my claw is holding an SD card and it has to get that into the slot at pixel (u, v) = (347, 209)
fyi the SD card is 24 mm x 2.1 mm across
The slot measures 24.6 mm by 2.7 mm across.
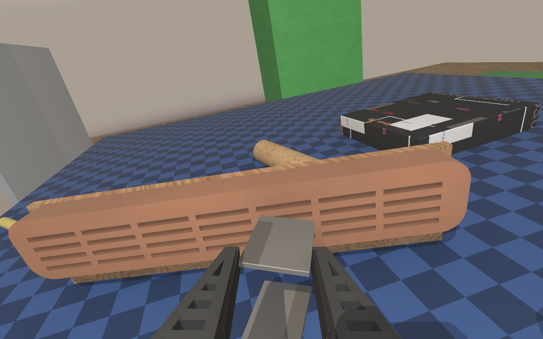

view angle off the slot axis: 35 deg
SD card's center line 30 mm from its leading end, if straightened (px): (291, 271)
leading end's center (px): (287, 219)
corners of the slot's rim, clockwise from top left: (319, 210), (375, 202), (375, 208), (320, 215)
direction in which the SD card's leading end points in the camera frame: [0.20, -0.34, 0.92]
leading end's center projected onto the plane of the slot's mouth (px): (287, 214)
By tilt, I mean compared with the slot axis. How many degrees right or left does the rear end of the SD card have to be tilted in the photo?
10° right.
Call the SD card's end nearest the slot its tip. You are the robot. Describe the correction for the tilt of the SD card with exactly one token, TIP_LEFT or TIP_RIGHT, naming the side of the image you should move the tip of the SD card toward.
TIP_LEFT
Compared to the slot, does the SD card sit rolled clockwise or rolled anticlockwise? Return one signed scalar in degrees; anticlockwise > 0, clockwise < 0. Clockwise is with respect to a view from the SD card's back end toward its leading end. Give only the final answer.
-9
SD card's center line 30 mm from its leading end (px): (273, 265)
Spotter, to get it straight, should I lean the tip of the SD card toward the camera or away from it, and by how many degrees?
Toward the camera, 7°
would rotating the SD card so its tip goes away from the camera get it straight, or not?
no
